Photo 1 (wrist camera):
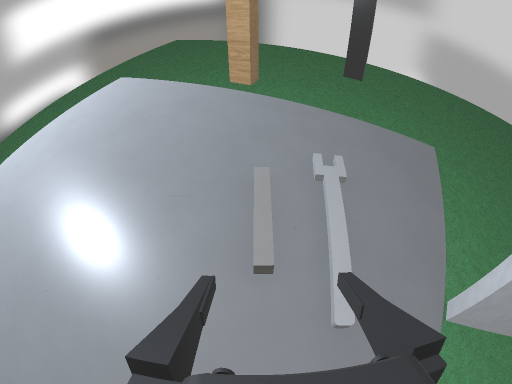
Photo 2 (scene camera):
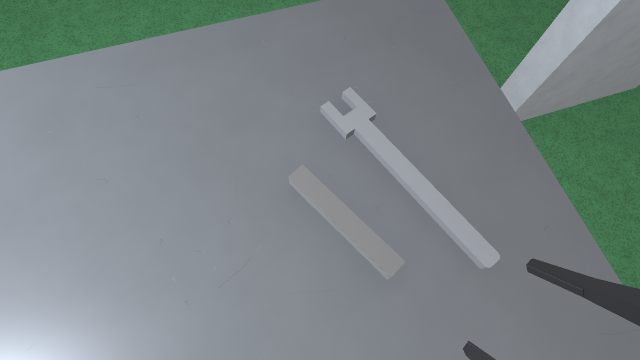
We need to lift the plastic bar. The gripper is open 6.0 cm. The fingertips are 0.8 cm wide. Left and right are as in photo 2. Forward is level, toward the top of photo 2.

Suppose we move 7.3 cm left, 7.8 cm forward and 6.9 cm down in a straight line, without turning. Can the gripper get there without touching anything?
Yes
